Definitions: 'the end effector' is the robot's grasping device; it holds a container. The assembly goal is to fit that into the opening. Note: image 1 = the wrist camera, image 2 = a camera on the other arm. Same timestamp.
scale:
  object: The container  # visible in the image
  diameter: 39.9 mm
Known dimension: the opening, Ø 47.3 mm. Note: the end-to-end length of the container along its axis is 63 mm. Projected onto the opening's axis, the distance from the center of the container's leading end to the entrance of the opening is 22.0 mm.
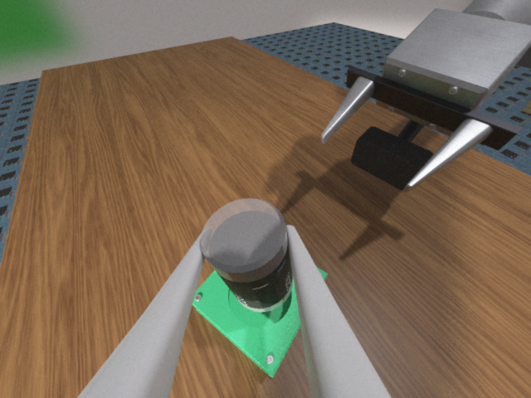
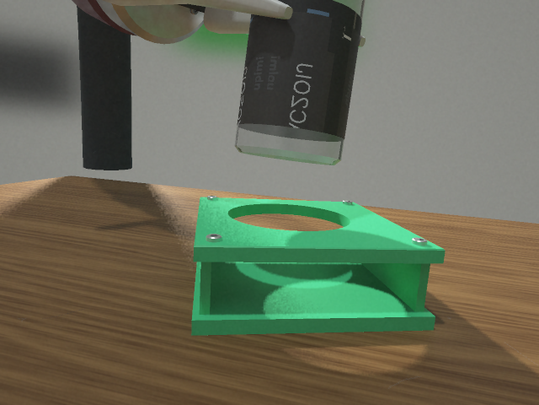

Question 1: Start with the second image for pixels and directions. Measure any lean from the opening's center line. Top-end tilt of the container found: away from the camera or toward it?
The top end is tilted 6° away from the camera.

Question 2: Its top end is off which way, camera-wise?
Away from the camera.

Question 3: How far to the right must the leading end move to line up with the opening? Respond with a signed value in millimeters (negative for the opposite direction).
2

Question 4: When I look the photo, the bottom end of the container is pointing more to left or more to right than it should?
left

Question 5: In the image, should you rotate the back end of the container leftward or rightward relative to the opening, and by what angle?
Leftward, 4°

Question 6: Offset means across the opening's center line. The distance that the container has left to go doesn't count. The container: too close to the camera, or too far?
Too close

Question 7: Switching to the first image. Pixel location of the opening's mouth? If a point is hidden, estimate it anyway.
(260, 291)

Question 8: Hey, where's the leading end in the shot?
(263, 280)

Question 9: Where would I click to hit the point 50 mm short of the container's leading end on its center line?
(247, 242)

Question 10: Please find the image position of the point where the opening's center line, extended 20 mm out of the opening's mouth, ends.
(258, 281)

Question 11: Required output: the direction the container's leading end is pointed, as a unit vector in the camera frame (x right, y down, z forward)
[0.15, 0.65, 0.75]

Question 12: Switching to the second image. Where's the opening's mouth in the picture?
(288, 215)

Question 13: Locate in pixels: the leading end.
(286, 158)

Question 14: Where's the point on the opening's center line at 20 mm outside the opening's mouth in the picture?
(292, 164)

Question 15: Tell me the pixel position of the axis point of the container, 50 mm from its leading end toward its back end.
(305, 21)

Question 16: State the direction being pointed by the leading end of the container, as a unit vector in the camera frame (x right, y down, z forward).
[-0.14, 0.99, 0.08]

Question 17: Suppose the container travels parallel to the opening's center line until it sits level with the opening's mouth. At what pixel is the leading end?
(282, 216)

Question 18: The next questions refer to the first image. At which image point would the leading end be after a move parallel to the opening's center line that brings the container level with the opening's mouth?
(264, 292)

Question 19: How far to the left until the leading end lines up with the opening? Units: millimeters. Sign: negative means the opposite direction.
3

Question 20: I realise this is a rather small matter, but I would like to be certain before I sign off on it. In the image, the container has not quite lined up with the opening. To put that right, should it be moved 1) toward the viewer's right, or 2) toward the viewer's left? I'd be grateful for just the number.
2
